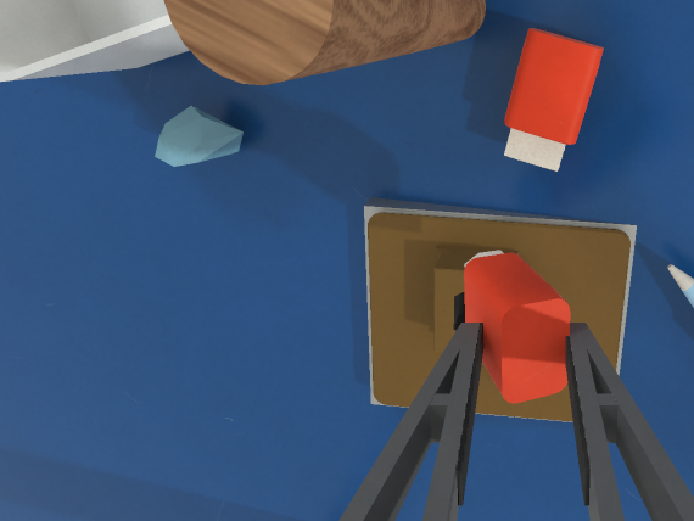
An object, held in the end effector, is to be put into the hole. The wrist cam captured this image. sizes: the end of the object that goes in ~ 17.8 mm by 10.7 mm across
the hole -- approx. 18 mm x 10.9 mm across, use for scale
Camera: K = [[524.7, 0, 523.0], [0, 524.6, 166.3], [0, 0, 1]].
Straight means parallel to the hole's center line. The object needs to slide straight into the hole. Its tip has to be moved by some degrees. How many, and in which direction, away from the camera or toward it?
12 degrees, toward the camera.
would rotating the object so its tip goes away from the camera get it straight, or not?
no
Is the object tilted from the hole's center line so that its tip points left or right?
left
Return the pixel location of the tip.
(482, 281)
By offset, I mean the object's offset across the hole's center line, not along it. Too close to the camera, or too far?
Too close.
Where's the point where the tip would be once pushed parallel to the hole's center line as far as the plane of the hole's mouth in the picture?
(491, 253)
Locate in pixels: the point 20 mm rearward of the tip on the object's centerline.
(506, 311)
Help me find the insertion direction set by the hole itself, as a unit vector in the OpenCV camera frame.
[0.07, -0.27, 0.96]
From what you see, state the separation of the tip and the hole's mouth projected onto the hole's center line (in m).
0.0187
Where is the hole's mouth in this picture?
(470, 314)
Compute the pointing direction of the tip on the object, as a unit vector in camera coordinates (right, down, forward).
[-0.36, -0.18, 0.91]
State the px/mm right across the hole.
3.0
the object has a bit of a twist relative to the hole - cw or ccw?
ccw
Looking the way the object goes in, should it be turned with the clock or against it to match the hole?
With it
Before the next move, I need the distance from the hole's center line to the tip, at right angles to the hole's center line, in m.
0.0237
